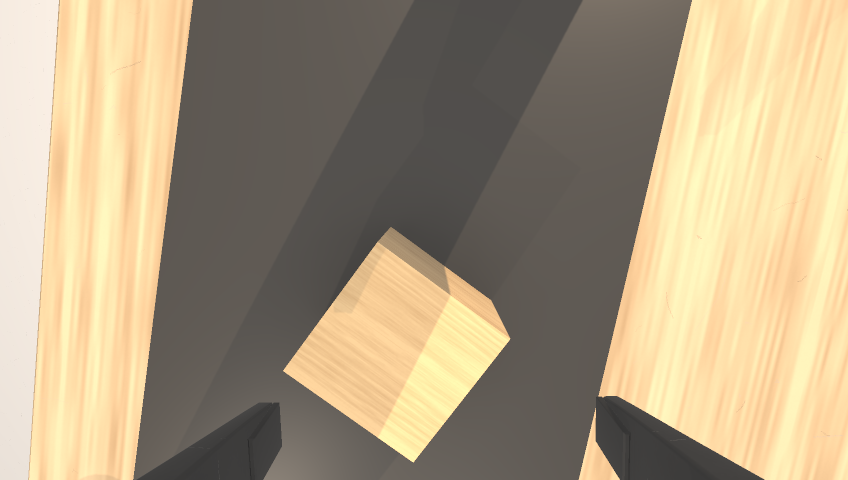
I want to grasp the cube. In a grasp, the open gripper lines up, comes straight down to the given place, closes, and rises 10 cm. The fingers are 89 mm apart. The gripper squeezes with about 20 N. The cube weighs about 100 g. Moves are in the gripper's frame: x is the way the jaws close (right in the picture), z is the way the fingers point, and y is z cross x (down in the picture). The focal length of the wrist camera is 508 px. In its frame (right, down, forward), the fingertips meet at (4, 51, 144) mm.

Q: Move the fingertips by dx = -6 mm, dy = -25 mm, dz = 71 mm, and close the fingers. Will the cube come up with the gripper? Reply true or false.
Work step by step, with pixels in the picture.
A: Open fingertips: (312, 286) and (526, 282)
Their height above the table: 13 mm
Way in: clear.
The fingers overlap it by 42 mm from their tips.
Width at the pads: 67 mm
Once gripped, the pads press on it about 15° from head-on.
Weight: about 100 g
Center of mass: (400, 331), 16 mm horizontally from the middle of where it's gripped
The pads can hold that.
Answer: true

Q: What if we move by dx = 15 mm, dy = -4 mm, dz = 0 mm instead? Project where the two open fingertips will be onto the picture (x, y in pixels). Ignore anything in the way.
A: (332, 408) and (648, 402)
